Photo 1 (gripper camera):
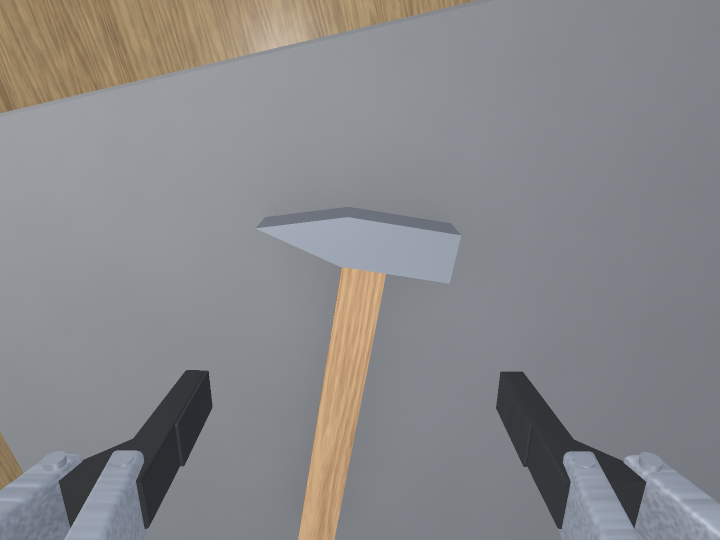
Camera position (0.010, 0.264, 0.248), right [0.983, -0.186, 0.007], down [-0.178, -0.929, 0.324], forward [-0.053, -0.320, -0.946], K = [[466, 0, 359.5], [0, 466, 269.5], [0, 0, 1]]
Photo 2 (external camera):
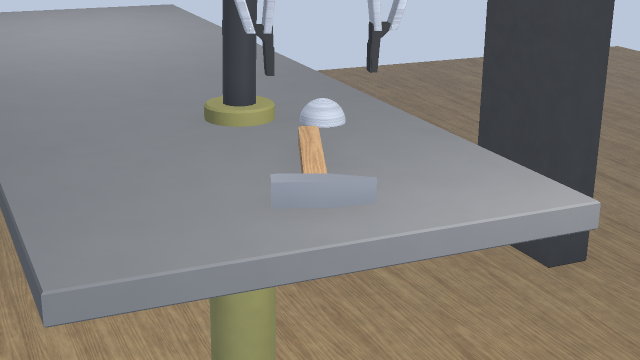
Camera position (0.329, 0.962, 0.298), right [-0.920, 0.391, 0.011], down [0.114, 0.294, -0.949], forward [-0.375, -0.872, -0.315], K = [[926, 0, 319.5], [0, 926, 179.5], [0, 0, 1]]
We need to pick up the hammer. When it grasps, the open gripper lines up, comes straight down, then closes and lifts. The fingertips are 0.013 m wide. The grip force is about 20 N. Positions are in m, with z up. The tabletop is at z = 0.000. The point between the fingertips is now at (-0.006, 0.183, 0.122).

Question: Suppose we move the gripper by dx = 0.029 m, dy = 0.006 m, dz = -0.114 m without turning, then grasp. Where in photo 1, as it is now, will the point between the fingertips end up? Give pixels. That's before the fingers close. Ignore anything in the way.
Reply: (407, 250)

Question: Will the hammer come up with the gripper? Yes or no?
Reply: No

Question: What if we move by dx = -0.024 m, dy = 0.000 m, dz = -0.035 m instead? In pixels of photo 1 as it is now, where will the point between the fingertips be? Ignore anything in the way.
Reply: (294, 349)

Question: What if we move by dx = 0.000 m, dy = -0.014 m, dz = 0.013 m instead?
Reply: (363, 454)

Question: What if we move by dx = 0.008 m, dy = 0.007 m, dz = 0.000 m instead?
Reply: (377, 365)
